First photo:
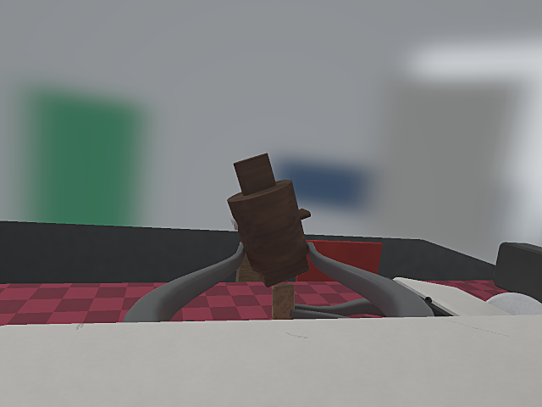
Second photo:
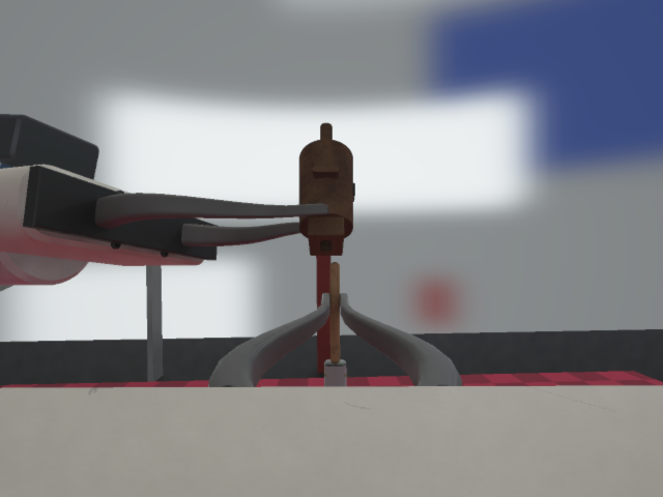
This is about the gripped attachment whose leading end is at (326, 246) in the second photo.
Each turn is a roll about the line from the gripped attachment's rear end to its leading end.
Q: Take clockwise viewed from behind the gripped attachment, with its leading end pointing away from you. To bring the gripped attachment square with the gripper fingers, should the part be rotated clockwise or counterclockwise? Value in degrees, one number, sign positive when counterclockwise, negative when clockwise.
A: -18

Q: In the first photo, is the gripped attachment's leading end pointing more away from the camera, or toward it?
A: away

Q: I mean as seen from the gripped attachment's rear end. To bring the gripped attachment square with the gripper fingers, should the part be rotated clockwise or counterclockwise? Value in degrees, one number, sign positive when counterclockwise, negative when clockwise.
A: -18

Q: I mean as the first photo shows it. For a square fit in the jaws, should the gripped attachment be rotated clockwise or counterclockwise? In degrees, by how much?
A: clockwise, 18°

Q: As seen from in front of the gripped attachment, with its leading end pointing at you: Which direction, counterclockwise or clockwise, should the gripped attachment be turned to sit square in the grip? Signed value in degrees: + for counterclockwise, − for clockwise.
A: 18
